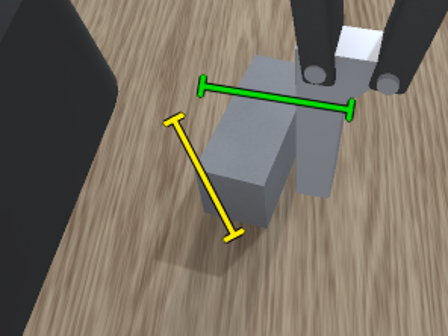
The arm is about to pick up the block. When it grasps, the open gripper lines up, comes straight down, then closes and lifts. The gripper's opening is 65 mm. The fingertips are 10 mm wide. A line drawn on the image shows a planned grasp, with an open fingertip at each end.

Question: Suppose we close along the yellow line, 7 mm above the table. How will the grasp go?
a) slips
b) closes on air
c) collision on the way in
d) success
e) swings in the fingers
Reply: a
